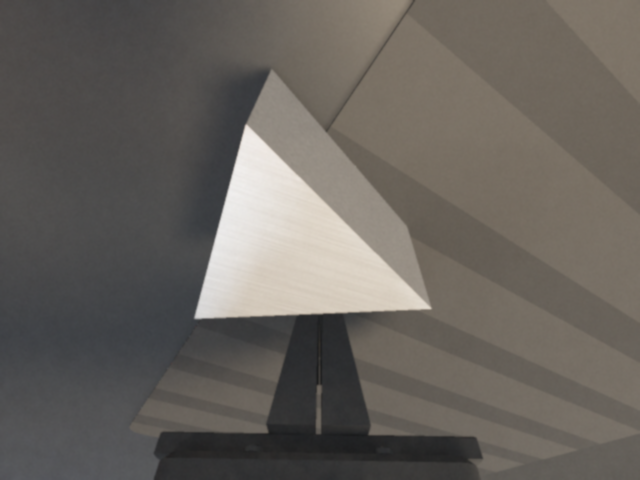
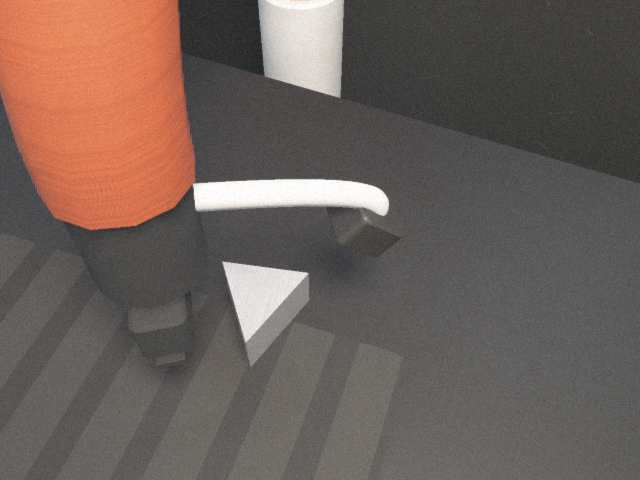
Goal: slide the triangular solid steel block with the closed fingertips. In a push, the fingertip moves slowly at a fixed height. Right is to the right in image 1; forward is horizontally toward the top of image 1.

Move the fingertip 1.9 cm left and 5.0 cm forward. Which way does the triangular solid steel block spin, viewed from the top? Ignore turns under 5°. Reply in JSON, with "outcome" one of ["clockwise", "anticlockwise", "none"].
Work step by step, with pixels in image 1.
The push goes from [320, 317] to [255, 216].
In image 1, it goes mostly up.
The center of mass is at [299, 223]. Projected to the push's height, it's at [301, 204].
The push's line passes left of the center of mass.
Pushing up, left of the center of mass, turns it clockwise.
Answer: {"outcome": "clockwise"}
